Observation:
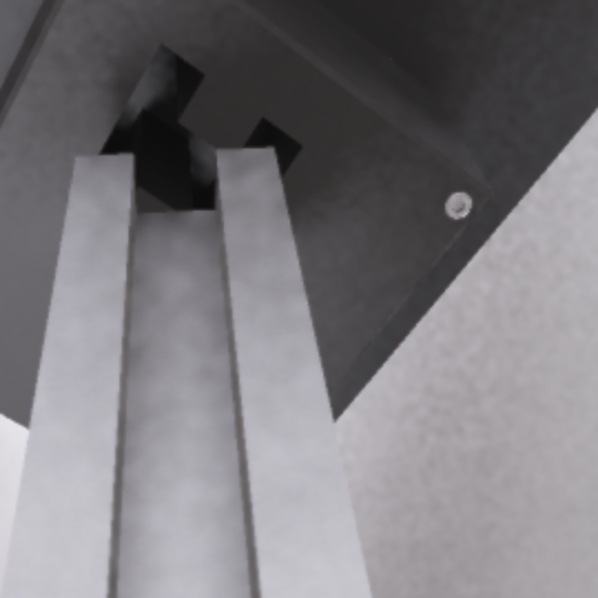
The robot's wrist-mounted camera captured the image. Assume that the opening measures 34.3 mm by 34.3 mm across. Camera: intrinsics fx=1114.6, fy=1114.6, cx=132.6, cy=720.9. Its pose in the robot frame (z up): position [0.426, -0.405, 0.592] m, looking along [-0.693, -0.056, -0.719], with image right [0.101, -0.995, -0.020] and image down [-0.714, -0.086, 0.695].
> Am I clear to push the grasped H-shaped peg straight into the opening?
No. Turn the grasped H-shaped peg 35 degrees clockwise, as seen from its rear end. Move the grasped H-shaped peg 2.2 mm to the right and 0.9 mm nearer to the camera. Then push it straight in.

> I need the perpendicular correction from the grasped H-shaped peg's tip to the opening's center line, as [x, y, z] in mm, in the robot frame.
[1.3, -2.1, 0.0]

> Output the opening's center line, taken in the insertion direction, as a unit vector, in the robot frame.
[0.00, 0.00, -1.00]

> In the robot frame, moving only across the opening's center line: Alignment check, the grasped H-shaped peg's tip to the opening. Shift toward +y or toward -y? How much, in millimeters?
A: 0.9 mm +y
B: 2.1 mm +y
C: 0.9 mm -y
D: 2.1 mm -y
D
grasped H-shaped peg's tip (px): (176, 251)
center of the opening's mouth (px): (185, 174)
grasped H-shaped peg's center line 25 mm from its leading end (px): (177, 311)
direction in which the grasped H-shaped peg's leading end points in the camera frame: [0.02, -0.70, 0.72]
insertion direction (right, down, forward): [0.02, -0.70, 0.72]
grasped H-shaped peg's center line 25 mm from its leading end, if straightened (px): (177, 311)
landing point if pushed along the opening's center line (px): (175, 179)
